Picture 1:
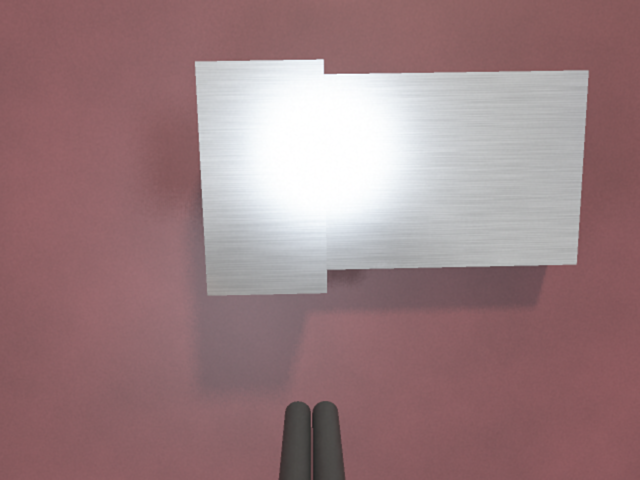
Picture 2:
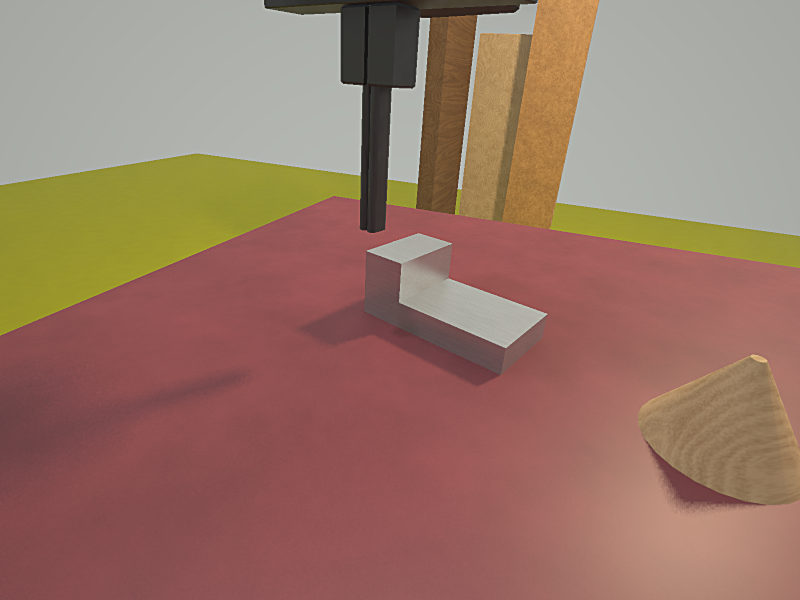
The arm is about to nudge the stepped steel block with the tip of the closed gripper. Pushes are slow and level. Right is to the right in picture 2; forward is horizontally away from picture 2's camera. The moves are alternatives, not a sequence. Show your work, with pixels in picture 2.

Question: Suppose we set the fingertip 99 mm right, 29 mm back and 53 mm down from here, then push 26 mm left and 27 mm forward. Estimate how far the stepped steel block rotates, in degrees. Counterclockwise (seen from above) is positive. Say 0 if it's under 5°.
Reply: Center of mass: [439, 298]
Path: [552, 353] to [494, 325]
Looking along the push, its line passes 1 mm right of the center of mass.
That leaves almost no lever to turn it.
Answer: 0

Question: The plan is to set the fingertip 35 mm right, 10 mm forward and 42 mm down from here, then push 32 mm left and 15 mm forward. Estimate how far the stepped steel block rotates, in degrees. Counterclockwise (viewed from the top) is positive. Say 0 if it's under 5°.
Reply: Center of mass: [439, 298]
Path: [430, 295] to [377, 281]
Looking along the push, its line passes 19 mm left of the center of mass.
Pushing on the left turns it clockwise.
Answer: -20

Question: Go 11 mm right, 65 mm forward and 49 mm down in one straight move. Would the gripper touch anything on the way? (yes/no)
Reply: Path of the gripper's tip: [372, 229] to [391, 269]
Height above the table: 67 mm to 17 mm
After 42 mm, a finger hits the stepped steel block at [379, 253].
Answer: yes

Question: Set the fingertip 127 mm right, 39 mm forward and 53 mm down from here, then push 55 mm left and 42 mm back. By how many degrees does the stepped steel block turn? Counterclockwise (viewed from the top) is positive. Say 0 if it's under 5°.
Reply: Center of mass: [439, 298]
Path: [562, 298] to [493, 324]
Looking along the push, its line passes 41 mm left of the center of mass.
Pushing on the left turns it clockwise.
Answer: -31

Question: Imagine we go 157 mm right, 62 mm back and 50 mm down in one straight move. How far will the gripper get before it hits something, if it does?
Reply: Path of the gripper's tip: [372, 229] to [699, 392]
Height above the table: 67 mm to 16 mm
After 164 mm, a finger hits the cone at [686, 386].
Answer: About 164 mm

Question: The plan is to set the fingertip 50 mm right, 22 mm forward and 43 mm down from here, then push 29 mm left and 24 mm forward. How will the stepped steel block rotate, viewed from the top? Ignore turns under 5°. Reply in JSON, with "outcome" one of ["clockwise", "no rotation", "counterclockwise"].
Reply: Center of mass: [439, 298]
Path: [453, 289] to [406, 271]
Looking along the push, its line passes 1 mm right of the center of mass.
That leaves almost no lever to turn it.
Answer: {"outcome": "no rotation"}

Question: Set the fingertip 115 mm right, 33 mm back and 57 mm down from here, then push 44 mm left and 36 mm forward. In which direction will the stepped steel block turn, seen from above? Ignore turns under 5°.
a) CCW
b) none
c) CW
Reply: Center of mass: [439, 298]
Path: [584, 365] to [489, 326]
The line of the push goes through the center of mass.
That leaves almost no lever to turn it.
Answer: b

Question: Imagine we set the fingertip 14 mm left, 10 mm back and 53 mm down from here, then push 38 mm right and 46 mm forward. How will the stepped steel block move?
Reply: Center of mass: [439, 298]
Path: [343, 323] to [410, 291]
Looking along the push, its line passes 20 mm left of the center of mass.
Pushing on the left turns it clockwise.
Answer: It slides, and turns clockwise by about 20° (seen from above).
